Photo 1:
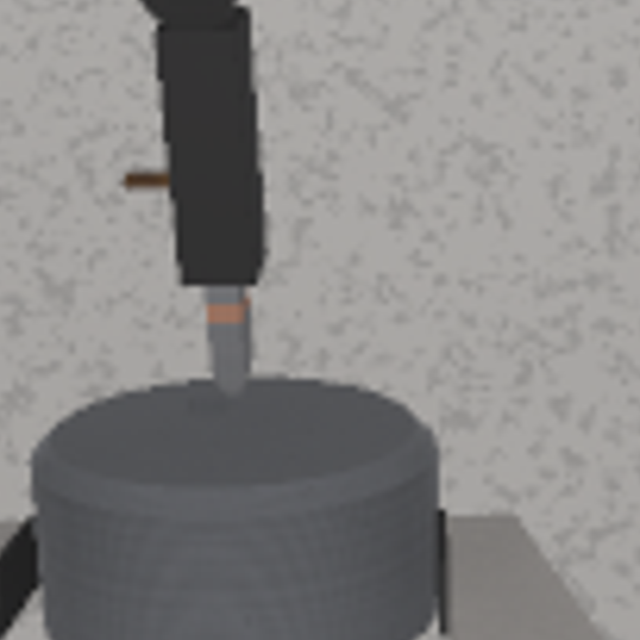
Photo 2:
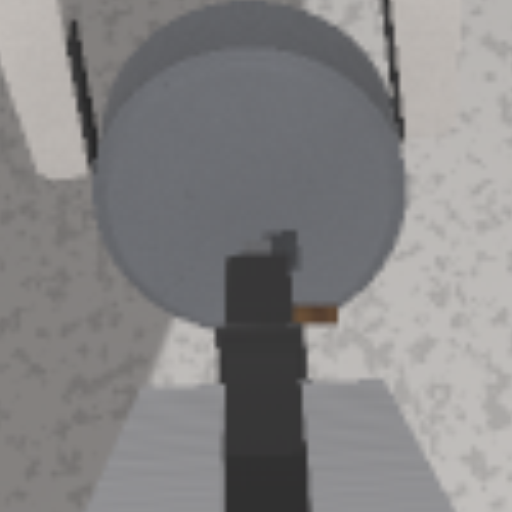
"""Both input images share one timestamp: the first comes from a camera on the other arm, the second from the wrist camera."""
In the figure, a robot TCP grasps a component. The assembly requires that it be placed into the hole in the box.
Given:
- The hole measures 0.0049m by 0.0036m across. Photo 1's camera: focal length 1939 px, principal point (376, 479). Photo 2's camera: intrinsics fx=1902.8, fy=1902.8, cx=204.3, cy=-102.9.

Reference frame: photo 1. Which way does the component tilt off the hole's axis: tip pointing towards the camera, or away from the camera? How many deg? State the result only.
8° away
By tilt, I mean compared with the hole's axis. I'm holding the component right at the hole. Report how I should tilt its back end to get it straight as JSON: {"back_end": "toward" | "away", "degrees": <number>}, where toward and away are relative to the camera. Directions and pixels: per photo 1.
{"back_end": "away", "degrees": 8}
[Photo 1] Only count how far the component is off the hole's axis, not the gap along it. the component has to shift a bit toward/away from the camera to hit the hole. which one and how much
away, 1.6 mm
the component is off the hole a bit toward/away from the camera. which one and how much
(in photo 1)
toward, 1.6 mm
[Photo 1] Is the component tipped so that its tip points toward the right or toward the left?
Its tip points toward the right.
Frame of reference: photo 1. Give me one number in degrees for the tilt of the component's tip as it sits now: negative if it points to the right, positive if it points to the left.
-2°
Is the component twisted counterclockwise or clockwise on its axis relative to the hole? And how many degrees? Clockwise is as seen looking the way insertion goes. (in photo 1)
Unclear from this view: probably between 27° clockwise and 7° counterclockwise. A closer look or another angle would help.
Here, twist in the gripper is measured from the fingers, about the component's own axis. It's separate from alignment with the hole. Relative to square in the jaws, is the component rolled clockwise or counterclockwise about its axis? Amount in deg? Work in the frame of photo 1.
Hard to tell from this view: somewhere between 13° clockwise and 22° counterclockwise. A closer look or another angle would help.
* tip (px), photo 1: (235, 388)
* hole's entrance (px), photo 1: (207, 405)
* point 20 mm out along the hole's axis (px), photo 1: (196, 184)
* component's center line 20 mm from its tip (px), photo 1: (216, 173)
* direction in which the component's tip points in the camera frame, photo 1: [0.05, 0.88, 0.47]
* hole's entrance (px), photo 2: (282, 251)
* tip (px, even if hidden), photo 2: (257, 251)
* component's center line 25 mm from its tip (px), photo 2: (260, 337)
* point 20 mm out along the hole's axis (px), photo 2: (286, 345)
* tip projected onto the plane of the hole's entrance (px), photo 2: (257, 243)
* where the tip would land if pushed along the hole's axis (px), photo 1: (236, 409)
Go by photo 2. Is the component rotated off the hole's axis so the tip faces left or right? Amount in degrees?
0°
